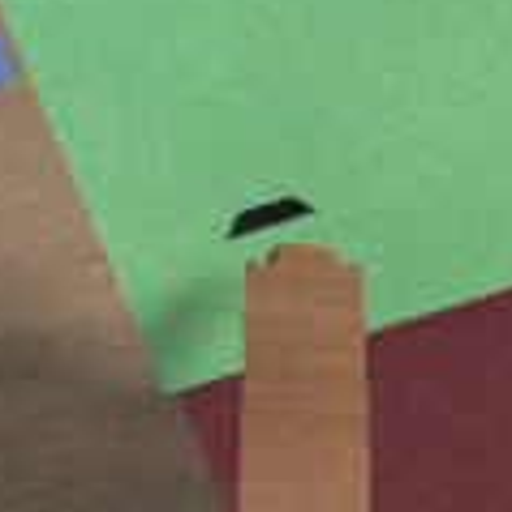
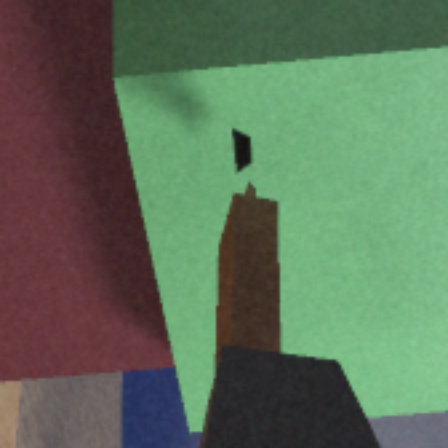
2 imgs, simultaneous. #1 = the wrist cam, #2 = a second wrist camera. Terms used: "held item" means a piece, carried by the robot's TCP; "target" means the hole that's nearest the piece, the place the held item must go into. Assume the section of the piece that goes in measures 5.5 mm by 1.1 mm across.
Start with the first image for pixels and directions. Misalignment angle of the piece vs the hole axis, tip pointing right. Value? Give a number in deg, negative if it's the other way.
9

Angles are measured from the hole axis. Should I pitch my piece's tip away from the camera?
Yes.

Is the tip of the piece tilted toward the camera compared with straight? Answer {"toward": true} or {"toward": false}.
{"toward": true}

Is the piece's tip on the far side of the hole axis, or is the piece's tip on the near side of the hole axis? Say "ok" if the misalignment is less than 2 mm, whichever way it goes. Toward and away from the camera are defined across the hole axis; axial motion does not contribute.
ok

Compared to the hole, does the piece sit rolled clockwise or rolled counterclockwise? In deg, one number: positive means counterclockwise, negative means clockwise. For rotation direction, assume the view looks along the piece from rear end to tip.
-17

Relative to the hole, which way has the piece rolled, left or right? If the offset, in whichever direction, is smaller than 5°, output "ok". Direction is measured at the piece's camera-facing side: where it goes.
Right
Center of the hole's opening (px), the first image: (268, 215)
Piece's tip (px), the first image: (302, 249)
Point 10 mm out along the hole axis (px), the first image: (286, 290)
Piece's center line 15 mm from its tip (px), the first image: (302, 388)
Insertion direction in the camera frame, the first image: [-0.14, -0.72, 0.68]
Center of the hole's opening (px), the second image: (242, 150)
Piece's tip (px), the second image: (247, 198)
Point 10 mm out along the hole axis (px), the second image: (247, 214)
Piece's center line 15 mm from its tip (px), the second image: (247, 286)
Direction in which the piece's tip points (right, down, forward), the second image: [0.00, -0.79, 0.62]
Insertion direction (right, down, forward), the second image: [-0.06, -0.87, 0.49]
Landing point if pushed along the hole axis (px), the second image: (244, 162)
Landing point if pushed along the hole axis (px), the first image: (292, 206)
